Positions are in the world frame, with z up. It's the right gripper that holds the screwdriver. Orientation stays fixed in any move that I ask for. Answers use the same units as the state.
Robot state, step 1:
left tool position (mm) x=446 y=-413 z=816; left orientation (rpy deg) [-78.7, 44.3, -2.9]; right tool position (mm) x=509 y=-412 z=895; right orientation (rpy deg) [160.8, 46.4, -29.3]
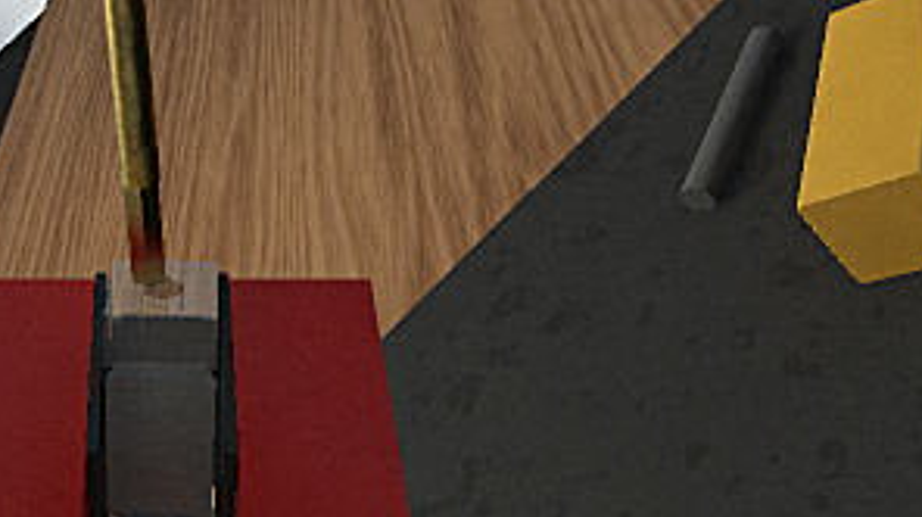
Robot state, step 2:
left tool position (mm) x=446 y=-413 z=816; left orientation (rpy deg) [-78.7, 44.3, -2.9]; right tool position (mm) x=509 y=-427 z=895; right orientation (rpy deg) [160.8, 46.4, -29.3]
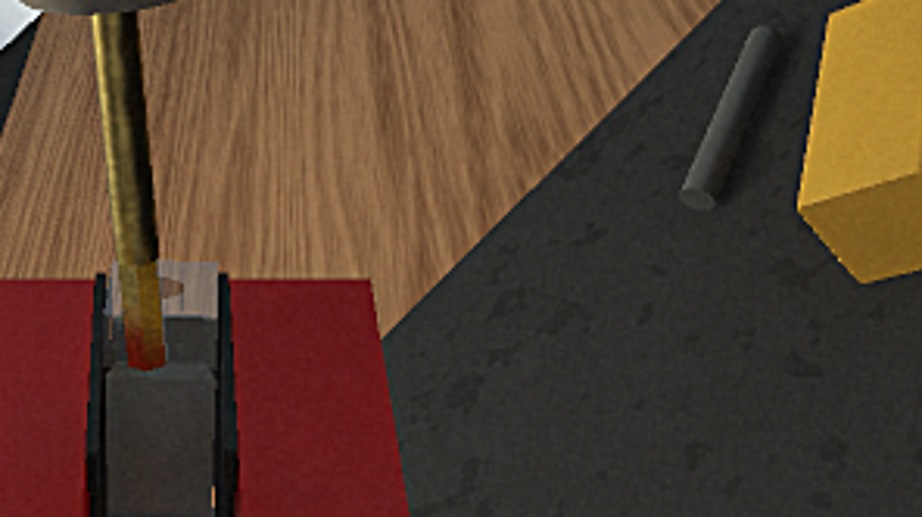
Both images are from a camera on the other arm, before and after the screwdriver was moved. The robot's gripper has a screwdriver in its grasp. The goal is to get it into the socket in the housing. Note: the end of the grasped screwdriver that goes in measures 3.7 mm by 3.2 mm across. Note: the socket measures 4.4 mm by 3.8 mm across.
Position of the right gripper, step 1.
x=509 y=-412 z=895

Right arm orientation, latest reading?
[160.8, 46.4, -29.3]
